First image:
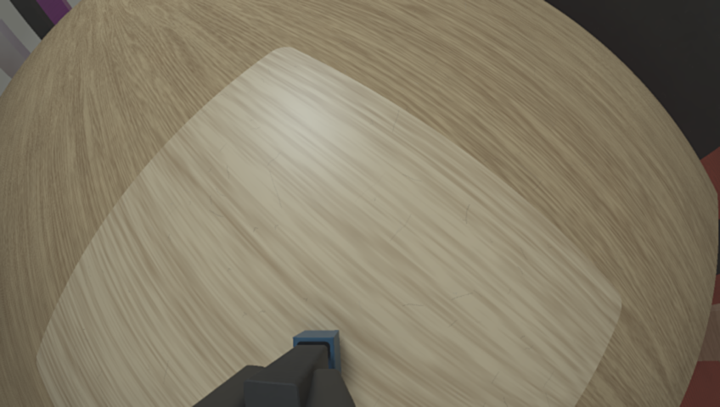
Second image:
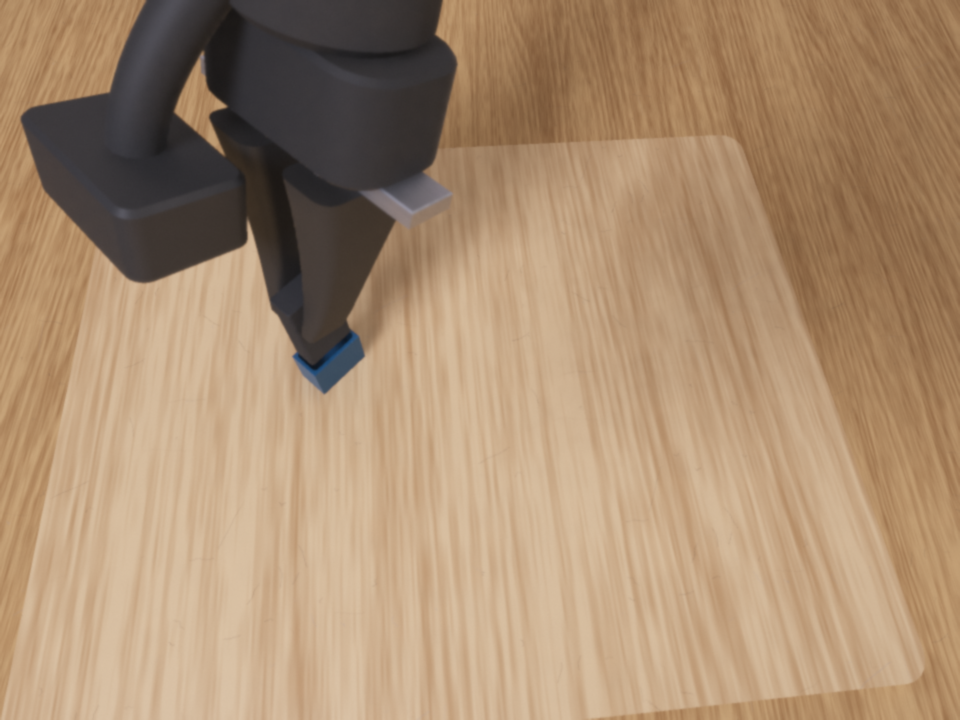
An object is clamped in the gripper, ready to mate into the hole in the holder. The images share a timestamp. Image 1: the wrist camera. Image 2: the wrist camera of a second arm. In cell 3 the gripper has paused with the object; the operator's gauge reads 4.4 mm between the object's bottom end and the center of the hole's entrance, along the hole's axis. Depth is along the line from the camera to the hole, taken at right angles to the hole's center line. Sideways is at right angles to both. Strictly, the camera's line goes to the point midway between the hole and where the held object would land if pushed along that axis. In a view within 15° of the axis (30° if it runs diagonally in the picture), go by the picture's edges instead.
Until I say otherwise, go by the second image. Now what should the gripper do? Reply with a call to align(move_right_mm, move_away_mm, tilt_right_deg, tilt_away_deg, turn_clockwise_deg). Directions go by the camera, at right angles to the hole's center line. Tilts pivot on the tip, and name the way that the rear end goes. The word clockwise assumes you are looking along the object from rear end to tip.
align(-0.1, -0.1, 0, 0, 0)
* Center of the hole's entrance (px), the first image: (314, 372)
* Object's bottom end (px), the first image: (312, 376)
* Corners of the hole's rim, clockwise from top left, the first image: (296, 341), (329, 341), (333, 402), (300, 401)
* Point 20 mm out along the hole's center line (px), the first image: (302, 391)
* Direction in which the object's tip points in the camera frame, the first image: [0.03, 0.34, 0.94]
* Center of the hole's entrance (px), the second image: (325, 345)
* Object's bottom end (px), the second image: (323, 340)
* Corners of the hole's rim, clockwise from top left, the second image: (296, 355), (335, 320), (354, 335), (314, 372)
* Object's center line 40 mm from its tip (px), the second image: (302, 290)
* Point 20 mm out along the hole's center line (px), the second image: (316, 323)
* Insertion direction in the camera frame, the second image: [-0.03, 0.42, 0.91]
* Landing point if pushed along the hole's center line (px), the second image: (325, 345)
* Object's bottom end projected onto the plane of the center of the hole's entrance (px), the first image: (315, 373)

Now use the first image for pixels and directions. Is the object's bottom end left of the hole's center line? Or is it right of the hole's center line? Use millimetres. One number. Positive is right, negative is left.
+0.1
